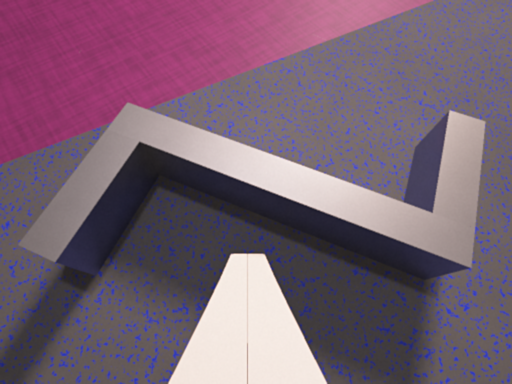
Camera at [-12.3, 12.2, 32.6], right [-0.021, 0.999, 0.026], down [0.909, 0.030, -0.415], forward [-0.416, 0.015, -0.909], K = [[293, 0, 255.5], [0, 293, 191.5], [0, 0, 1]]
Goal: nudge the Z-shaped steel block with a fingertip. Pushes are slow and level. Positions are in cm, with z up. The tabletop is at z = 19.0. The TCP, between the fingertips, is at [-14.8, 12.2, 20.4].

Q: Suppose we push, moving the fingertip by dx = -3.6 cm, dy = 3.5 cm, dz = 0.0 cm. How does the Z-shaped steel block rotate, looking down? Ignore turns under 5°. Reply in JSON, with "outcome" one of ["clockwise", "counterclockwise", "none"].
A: {"outcome": "counterclockwise"}
